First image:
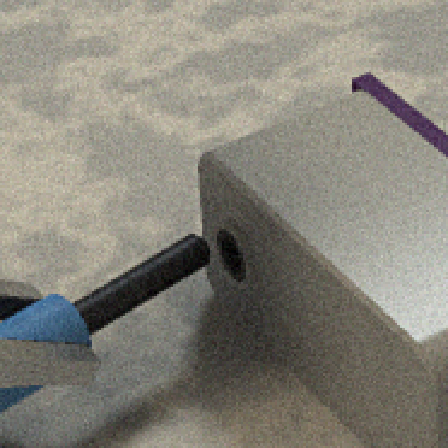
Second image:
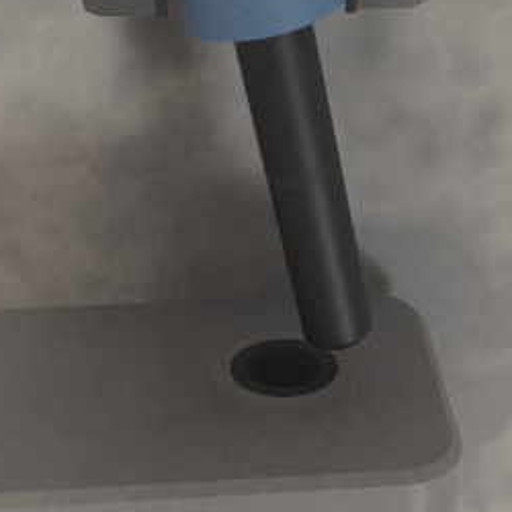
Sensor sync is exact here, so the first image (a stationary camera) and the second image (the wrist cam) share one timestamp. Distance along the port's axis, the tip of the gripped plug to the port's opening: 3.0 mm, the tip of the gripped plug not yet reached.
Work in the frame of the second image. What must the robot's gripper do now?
Swing the gripped plug's back end 11.1° right, pivoting on its tip. Shift the gripped plug 5.1 mm left. Then guide it straight in.
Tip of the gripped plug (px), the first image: (202, 247)
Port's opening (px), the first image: (231, 255)
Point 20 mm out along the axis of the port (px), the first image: (131, 298)
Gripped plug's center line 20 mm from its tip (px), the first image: (114, 300)
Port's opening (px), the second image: (284, 367)
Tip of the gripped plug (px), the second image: (339, 336)
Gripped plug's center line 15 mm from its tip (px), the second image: (306, 186)
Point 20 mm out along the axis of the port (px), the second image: (279, 160)
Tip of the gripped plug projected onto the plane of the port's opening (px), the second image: (339, 365)
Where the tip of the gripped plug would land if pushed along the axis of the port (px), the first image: (216, 241)
